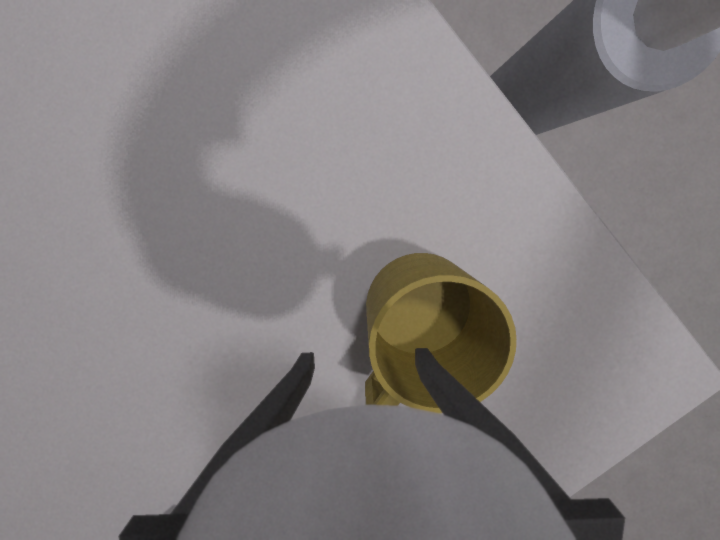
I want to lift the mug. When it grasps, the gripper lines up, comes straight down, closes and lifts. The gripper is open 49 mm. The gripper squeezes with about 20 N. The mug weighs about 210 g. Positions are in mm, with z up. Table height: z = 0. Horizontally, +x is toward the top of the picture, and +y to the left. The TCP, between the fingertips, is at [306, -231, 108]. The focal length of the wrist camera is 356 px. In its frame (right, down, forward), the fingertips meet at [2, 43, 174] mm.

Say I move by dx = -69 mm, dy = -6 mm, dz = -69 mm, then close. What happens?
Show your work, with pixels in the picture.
Open fingertips: [337, 406] and [406, 403]
Their height above the table: 39 mm
Way in: clear.
The fingers overlap it by 28 mm from their tips.
They meet a corner or a slope.
That's too steep for friction to hold.
Answer: It slips out as the fingers close.

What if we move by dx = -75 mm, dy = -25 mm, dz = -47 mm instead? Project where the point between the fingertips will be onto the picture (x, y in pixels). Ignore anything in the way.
[401, 432]

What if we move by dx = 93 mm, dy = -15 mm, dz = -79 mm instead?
[385, 172]

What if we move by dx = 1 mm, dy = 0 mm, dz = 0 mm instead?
[364, 357]

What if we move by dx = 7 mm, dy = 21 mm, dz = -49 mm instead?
[330, 313]

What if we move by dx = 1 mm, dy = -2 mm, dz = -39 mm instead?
[367, 328]

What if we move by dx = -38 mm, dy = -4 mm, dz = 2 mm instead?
[372, 430]

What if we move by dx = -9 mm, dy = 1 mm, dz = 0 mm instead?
[362, 376]

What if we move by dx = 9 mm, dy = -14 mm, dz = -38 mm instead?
[387, 316]
